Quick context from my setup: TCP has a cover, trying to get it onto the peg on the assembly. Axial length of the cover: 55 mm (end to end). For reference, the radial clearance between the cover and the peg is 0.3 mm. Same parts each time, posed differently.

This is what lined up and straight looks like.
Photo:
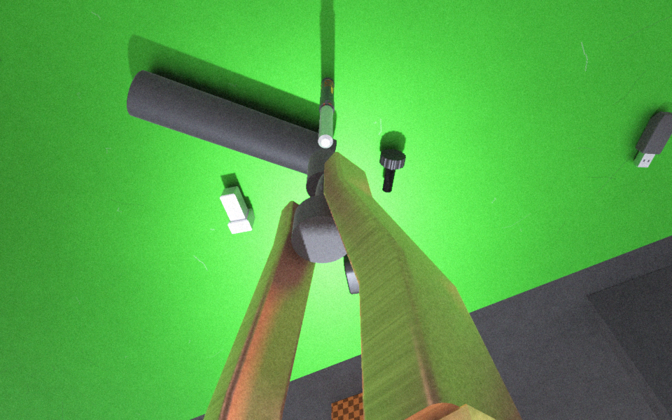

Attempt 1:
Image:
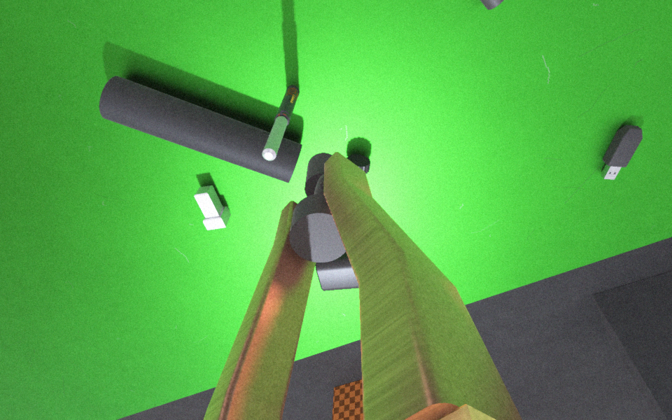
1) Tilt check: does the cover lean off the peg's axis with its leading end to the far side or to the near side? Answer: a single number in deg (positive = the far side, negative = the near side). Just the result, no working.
6
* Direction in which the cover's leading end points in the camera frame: [0.00, -0.52, 0.86]

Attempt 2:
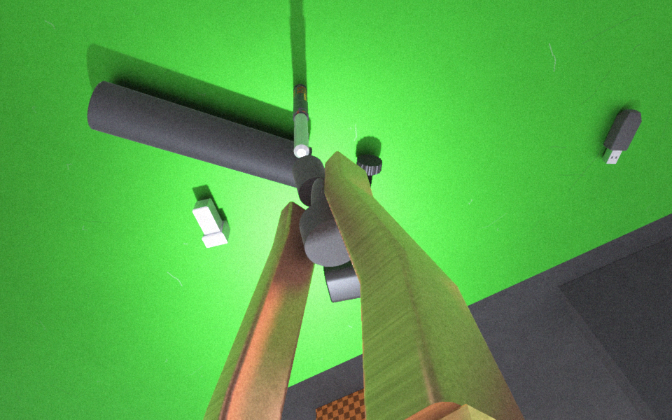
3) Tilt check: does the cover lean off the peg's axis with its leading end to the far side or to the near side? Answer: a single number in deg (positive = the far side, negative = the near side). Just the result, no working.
1
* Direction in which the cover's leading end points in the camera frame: [-0.22, -0.53, 0.82]

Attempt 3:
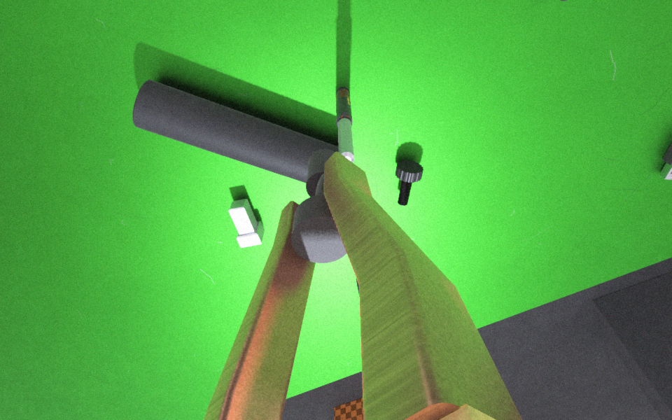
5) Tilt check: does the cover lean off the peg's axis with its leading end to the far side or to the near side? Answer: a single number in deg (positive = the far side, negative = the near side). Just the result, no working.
0
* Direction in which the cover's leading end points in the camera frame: [0.00, -0.56, 0.83]
